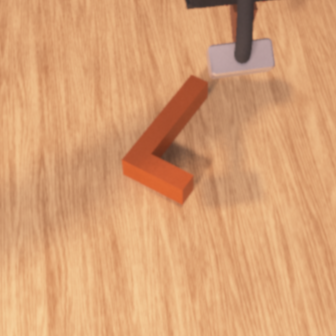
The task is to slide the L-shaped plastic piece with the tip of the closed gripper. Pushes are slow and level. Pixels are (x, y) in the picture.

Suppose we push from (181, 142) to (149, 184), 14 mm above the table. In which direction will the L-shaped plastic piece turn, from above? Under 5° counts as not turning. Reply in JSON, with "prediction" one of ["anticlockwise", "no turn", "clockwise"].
{"prediction": "clockwise"}
